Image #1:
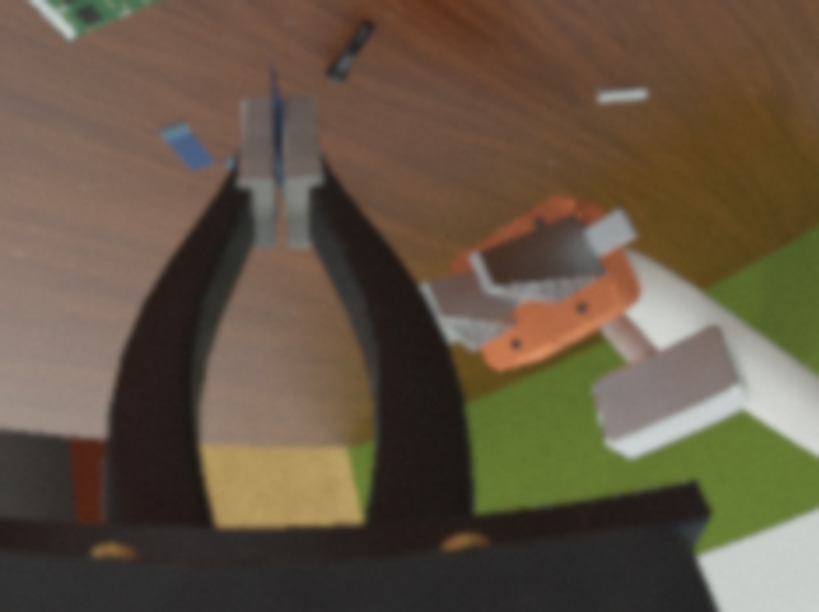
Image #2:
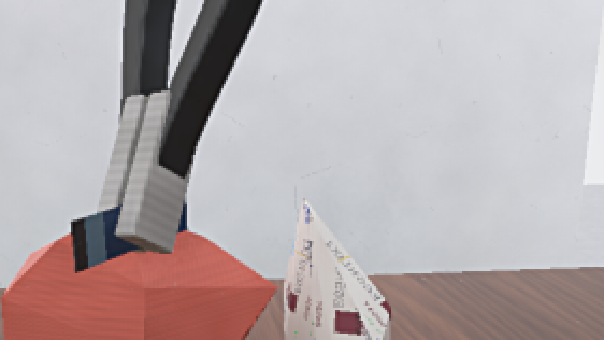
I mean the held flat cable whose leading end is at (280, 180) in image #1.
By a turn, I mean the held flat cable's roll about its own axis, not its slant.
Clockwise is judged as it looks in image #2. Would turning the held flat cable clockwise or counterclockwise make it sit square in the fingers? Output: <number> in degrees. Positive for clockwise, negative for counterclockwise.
-9

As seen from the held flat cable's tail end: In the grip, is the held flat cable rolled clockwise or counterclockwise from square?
Counterclockwise
